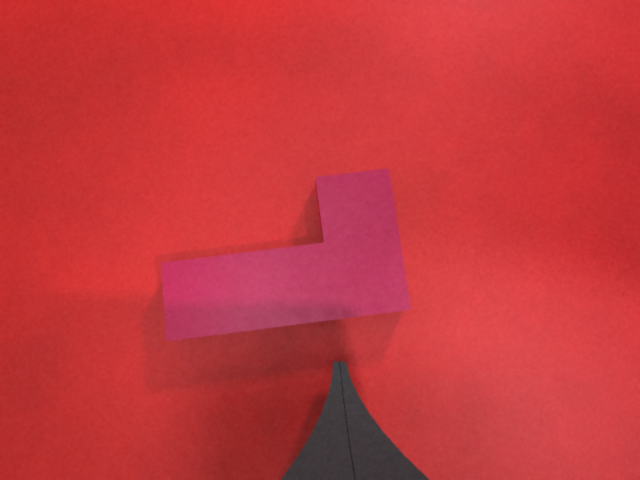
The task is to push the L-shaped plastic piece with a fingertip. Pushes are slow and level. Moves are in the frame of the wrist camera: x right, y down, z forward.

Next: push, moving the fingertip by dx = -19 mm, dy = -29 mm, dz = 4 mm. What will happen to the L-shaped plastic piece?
It slides, and turns clockwise by about 15° (seen from above).

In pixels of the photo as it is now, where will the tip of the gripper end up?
[288, 286]

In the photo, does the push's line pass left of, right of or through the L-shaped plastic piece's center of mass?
Left of it
